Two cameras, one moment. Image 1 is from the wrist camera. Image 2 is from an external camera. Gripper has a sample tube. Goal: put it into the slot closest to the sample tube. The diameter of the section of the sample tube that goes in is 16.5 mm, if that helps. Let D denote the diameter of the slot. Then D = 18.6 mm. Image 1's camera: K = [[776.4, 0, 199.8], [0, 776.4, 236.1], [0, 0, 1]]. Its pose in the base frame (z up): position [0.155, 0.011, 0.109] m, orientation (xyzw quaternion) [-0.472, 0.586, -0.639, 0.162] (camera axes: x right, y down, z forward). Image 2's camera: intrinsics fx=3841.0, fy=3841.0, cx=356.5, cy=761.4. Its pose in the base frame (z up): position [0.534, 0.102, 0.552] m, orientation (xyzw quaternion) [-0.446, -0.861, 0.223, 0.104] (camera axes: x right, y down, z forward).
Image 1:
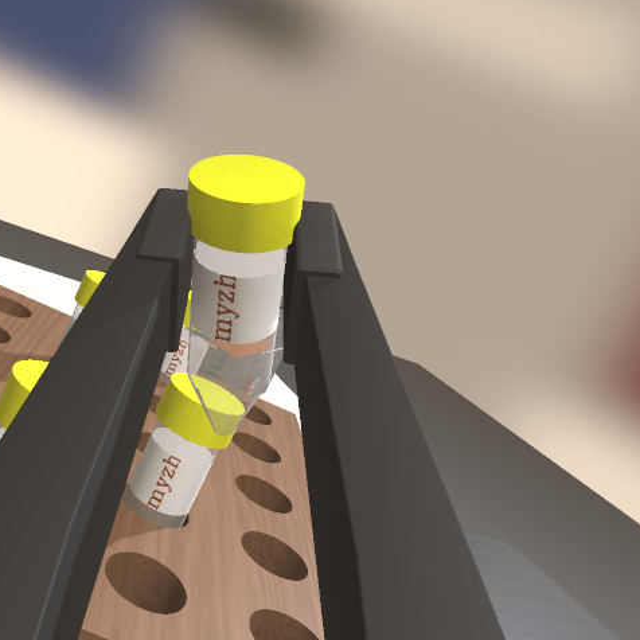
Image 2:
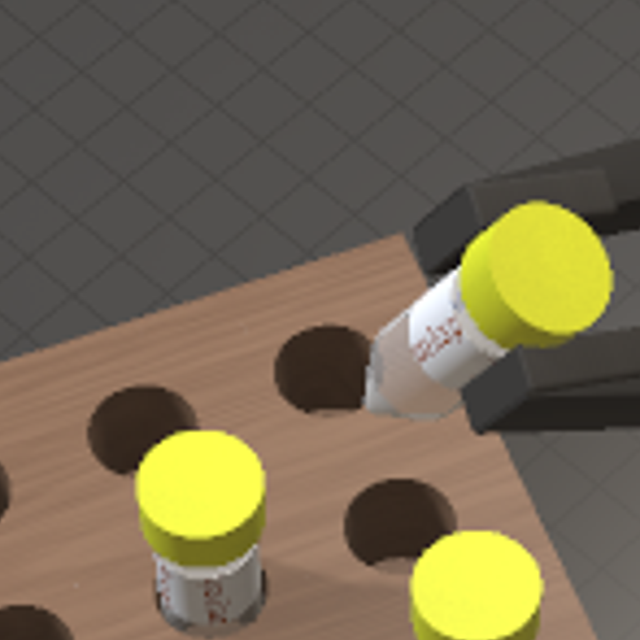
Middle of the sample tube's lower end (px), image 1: (223, 429)
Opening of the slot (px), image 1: (146, 581)
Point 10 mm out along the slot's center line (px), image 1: (165, 540)
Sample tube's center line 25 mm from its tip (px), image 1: (232, 330)
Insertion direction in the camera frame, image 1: [-0.41, 0.90, 0.13]
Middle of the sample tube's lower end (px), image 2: (376, 402)
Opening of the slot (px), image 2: (400, 526)
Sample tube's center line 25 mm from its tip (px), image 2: (449, 346)
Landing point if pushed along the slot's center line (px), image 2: (379, 525)
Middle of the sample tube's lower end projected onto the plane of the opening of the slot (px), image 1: (153, 575)
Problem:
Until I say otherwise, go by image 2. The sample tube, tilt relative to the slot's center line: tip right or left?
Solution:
Left
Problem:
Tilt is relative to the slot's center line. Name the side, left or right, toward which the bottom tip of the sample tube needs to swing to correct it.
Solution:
right
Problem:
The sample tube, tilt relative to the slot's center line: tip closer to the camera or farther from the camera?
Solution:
Farther
